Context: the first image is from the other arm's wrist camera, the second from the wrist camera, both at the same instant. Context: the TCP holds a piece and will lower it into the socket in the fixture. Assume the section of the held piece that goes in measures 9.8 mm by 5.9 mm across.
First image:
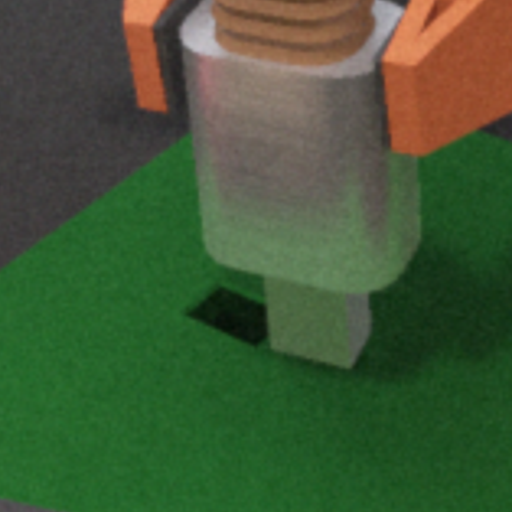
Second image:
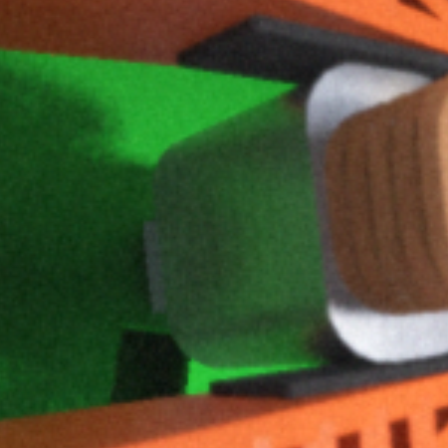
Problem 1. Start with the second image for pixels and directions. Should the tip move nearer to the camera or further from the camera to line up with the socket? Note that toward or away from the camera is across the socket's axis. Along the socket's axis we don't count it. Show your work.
The second image: tip at (174, 267), socket at (151, 379)
The first image: tip at (321, 342), socket at (237, 312)
Let g be the gap along the axis, d the offset away from the second image's camera, and s the offset downward in the second image
s ≈ -12.0 mm
In the second image it looks 1.9 mm out along the axis: 0.32 g + 0.93 d + 0.17 s = 1.9
In the first image it looks -4.3 mm out along the axis: 0.79 g - 0.55 d + 0.27 s = -4.3
Solving: g = 1.3 mm, d = 3.8 mm
=> Nearer

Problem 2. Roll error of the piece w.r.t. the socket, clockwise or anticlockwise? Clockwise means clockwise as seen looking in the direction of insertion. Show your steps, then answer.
Across its tip, its midline runs from (169, 226) to (178, 308)
Matched to the socket, that would run from (179, 227) to (168, 308)
So it's rolled about 13° anticlockwise
=> Anticlockwise

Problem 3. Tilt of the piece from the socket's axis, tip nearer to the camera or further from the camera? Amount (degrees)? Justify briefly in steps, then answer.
If it were straight, the piece would be seen about 21° from end-on
It's seen about 23° from end-on
Its tail end leans 23 - 21 = 2° further from the camera, so its tip points nearer to the camera
=> 2 deg nearer

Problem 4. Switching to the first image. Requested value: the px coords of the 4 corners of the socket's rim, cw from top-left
(184, 311), (220, 282), (290, 312), (254, 343)

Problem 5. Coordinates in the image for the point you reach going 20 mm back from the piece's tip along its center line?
(309, 200)

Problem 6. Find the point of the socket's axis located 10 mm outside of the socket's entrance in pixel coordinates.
(231, 242)

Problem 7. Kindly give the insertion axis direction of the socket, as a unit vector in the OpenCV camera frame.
[0.05, 0.89, 0.44]

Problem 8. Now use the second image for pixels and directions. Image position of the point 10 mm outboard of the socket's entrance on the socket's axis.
(187, 378)

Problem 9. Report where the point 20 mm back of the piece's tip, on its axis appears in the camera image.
(262, 246)

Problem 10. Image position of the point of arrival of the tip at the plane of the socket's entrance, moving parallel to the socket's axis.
(169, 268)

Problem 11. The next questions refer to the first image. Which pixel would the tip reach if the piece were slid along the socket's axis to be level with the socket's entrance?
(321, 351)

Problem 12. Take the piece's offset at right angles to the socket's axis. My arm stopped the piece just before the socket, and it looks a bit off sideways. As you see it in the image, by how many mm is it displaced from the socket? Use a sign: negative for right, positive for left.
-9.3 mm

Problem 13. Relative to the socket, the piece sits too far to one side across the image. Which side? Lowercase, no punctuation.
right

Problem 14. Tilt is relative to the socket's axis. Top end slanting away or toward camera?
toward

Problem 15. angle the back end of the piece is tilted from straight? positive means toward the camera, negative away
+2°
